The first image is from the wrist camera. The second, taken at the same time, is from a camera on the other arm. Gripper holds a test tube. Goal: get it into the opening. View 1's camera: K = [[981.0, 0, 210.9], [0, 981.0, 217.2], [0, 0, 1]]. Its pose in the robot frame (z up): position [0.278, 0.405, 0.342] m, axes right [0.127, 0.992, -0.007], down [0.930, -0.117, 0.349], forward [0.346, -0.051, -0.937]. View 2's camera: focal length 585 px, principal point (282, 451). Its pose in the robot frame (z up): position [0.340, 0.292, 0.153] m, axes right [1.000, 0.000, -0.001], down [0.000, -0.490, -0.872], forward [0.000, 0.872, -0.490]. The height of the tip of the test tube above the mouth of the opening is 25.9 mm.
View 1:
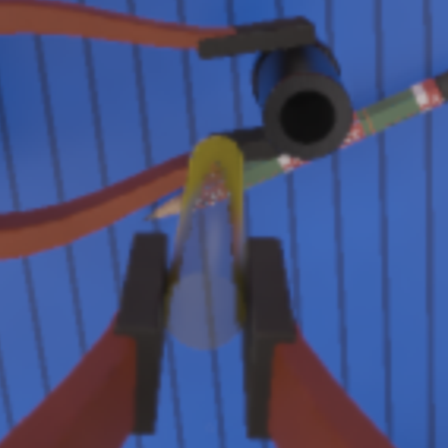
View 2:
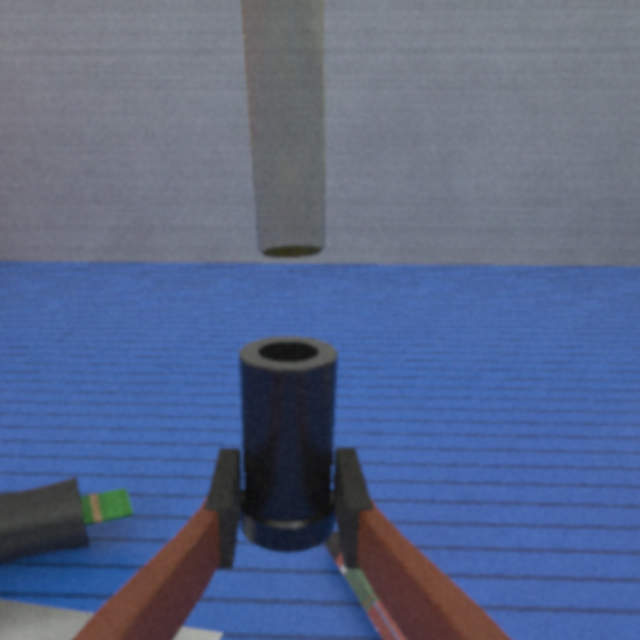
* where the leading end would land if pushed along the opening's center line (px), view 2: (290, 391)
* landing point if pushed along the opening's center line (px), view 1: (217, 129)
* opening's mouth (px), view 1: (307, 117)
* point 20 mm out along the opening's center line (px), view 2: (288, 259)
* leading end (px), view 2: (292, 251)
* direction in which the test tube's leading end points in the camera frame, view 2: [0.05, 0.86, 0.50]
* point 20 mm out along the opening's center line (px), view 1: (314, 139)

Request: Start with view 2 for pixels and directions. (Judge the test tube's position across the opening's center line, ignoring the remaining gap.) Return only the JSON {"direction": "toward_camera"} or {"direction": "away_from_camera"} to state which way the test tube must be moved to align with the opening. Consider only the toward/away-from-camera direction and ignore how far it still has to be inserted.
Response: {"direction": "away_from_camera"}

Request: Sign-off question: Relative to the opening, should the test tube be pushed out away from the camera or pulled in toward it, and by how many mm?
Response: Out away from the camera, 22 mm
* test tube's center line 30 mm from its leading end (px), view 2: (283, 36)
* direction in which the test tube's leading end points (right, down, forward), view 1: [0.03, -0.31, 0.95]
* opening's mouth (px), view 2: (288, 351)

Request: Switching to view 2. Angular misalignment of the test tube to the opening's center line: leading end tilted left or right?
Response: right
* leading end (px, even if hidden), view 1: (216, 160)
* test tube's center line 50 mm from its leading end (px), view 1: (210, 232)
